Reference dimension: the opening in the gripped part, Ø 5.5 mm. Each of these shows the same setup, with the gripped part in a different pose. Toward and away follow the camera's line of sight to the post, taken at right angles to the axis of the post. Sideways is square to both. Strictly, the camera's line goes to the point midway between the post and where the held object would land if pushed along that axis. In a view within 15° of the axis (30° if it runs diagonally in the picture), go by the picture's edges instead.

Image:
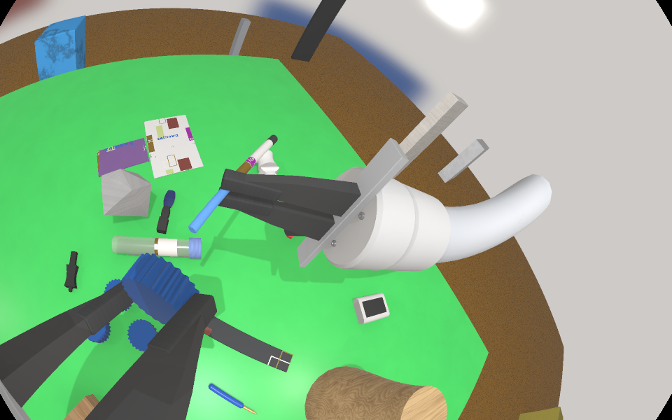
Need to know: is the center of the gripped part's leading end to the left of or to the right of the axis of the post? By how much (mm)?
right, 5.1 mm
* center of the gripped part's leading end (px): (168, 282)

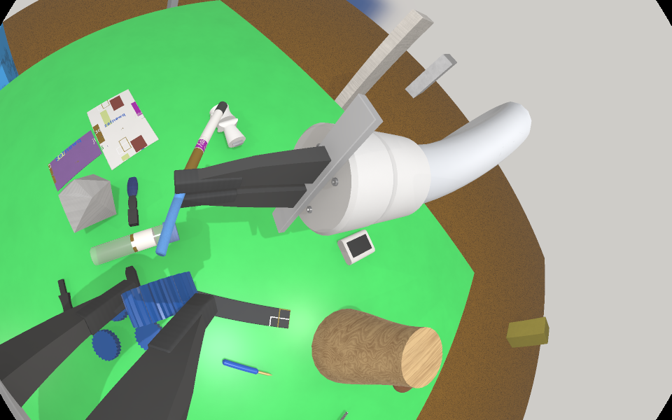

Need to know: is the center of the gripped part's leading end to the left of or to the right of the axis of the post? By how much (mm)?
right, 1.0 mm
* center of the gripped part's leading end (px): (155, 283)
